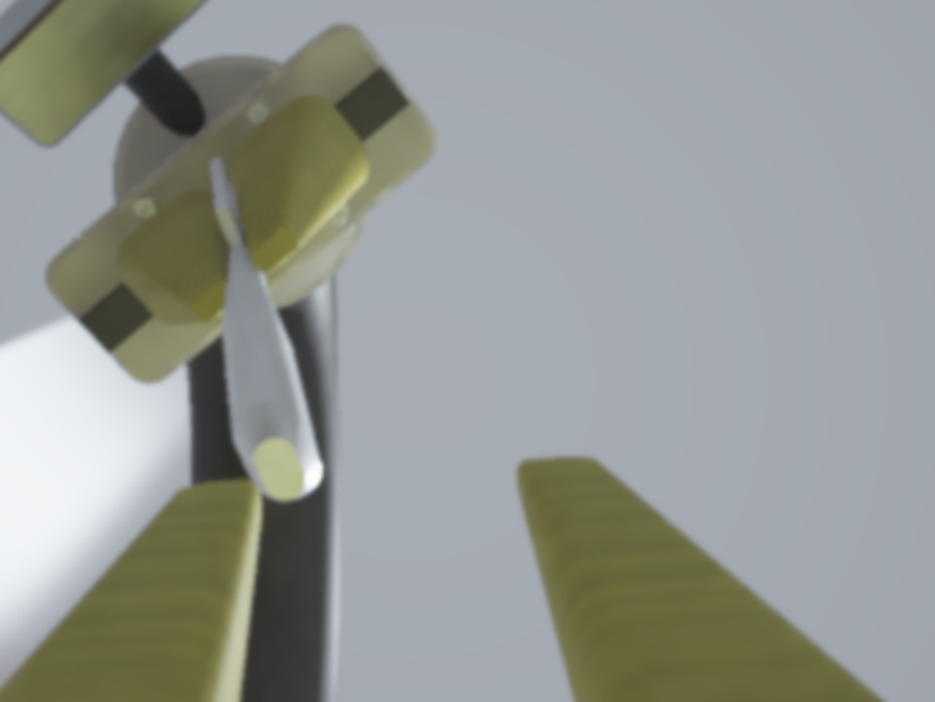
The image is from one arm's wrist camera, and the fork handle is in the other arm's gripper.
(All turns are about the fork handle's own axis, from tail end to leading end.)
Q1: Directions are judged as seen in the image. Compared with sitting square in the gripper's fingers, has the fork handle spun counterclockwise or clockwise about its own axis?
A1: Clockwise
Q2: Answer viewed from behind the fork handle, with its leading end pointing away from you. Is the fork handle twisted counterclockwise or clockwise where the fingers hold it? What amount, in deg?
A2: Counterclockwise, 18 degrees
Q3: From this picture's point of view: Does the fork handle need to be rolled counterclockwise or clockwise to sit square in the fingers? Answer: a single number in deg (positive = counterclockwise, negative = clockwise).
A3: +18
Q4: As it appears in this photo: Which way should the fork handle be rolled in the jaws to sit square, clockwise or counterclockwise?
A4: Counterclockwise
